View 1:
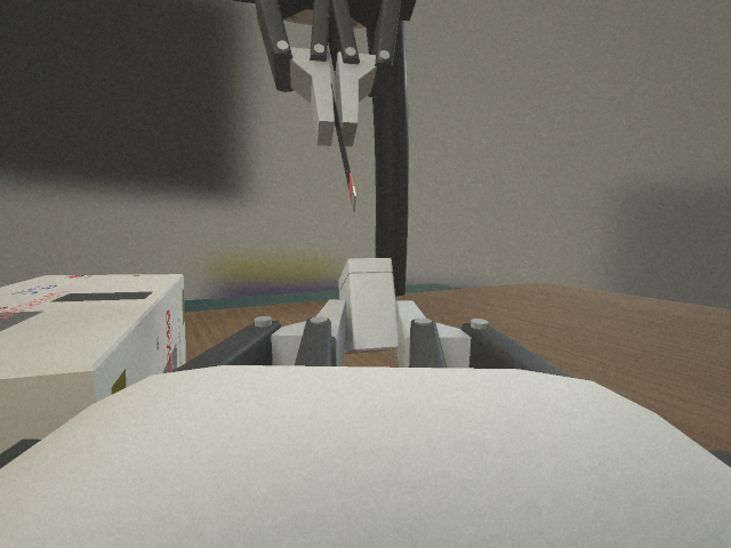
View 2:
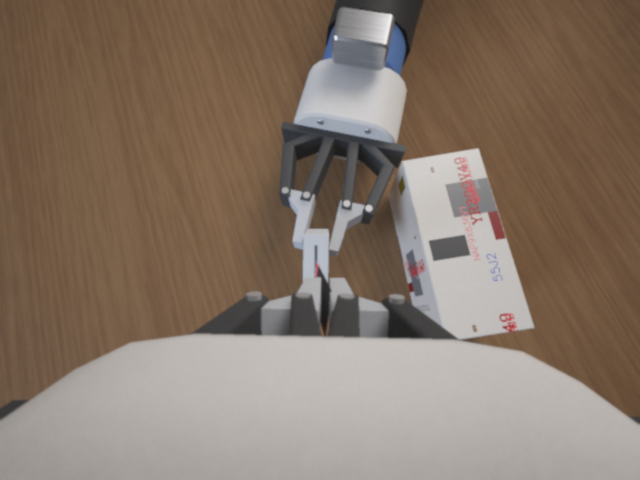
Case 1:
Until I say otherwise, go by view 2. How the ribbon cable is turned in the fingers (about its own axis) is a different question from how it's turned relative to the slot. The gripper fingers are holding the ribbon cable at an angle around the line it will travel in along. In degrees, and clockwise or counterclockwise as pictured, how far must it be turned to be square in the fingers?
7 degrees, counterclockwise
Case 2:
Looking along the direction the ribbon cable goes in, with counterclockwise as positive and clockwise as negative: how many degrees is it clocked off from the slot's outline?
-7°
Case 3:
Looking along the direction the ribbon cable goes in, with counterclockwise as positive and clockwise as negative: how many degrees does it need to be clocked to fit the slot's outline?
7°
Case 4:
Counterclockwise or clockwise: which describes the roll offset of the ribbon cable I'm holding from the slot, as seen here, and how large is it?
Clockwise, 7°.
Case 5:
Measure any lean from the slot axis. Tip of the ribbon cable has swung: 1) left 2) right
1
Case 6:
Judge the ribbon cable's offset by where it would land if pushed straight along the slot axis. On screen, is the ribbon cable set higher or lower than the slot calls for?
lower
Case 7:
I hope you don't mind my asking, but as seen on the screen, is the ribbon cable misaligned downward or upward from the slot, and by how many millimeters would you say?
Downward, 3 mm
